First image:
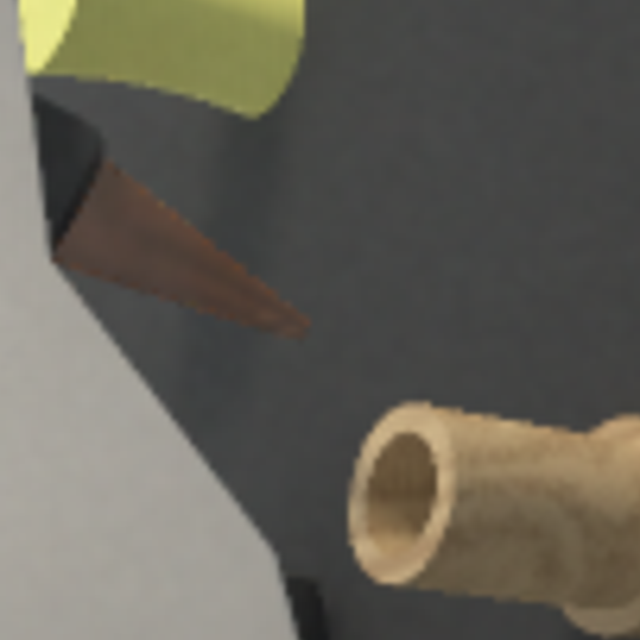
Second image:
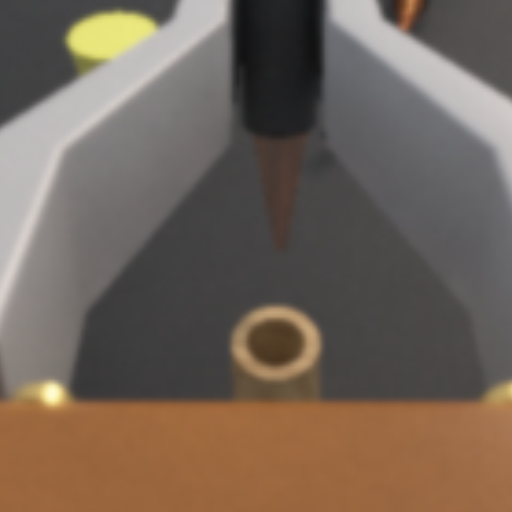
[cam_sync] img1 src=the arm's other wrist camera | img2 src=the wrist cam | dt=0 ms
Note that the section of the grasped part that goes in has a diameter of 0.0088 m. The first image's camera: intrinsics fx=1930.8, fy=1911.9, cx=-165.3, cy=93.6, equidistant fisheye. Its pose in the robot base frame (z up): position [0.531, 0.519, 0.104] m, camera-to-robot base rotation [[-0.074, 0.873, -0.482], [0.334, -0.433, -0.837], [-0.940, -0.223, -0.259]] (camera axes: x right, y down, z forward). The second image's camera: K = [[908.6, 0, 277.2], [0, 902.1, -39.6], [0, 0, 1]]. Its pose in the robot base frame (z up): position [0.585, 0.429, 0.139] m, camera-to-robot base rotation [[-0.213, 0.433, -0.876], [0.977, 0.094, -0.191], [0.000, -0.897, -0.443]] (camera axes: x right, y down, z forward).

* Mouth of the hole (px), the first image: [399, 493]
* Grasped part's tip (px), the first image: [304, 331]
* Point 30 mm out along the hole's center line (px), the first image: [28, 431]
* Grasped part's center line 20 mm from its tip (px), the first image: [72, 206]
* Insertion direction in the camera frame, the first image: [0.94, 0.22, 0.26]
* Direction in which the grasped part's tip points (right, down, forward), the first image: [0.88, 0.48, 0.00]
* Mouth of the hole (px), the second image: [275, 341]
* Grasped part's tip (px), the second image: [280, 249]
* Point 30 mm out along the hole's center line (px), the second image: [275, 189]
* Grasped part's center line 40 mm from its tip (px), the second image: [277, 7]
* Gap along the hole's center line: 6.9 mm
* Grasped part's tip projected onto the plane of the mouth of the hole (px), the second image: [280, 280]
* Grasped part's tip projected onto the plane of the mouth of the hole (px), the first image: [379, 346]

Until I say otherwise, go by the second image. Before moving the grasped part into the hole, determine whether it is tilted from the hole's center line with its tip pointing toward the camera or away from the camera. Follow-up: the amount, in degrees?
Toward, 21°

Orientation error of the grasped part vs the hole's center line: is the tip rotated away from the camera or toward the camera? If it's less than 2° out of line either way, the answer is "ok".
Toward

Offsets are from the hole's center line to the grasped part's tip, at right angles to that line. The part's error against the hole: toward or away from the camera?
Away

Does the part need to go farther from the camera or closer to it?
Closer to the camera, by 12.5 mm.

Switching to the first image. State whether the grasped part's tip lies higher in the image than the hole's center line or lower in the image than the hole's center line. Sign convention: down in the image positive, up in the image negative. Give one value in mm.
-10.6

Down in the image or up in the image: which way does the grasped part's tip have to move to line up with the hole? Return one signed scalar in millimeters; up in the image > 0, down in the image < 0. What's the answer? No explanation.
-10.6
